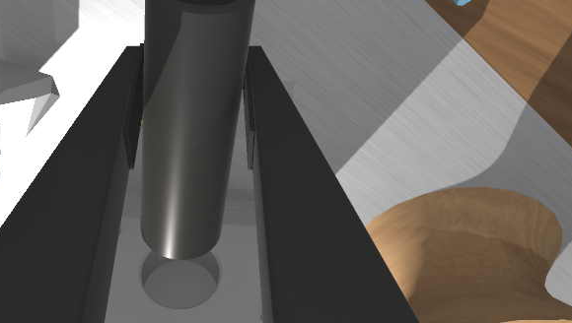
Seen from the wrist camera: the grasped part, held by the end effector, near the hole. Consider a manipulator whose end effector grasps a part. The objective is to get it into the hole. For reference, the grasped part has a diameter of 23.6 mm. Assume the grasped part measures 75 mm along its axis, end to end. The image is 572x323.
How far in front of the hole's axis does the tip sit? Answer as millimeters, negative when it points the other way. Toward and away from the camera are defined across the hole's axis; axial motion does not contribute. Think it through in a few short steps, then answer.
Tip at (181, 226), hole at (180, 270)
Gap along the axis ≈ 21.6 mm
Pushed straight in, it lands at (180, 269)
Its miss has a component of 0.6 px away from the viewer
Scale that way ≈ 2.77 px/mm
Offset = 0.6 / 2.77 = 0.2 mm
=> -0.2
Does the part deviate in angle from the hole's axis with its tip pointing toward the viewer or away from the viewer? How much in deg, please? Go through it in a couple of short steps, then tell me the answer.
If it were straight, the part would be seen about 38° from end-on
It's seen about 41° from end-on
Its rear end leans 41 - 38 = 3° away from the viewer, so its tip points toward the viewer
=> 3 degrees toward
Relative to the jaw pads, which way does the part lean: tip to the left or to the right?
Left
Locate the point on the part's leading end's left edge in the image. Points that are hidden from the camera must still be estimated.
(140, 225)
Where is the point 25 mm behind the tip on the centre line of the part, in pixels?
(186, 162)
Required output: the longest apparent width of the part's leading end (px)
81
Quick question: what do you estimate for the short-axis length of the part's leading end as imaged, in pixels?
63
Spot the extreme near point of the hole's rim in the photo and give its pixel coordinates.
(180, 307)
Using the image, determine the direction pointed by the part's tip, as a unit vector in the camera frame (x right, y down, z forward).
[-0.09, 0.83, 0.56]
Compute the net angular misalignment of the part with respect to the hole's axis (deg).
4
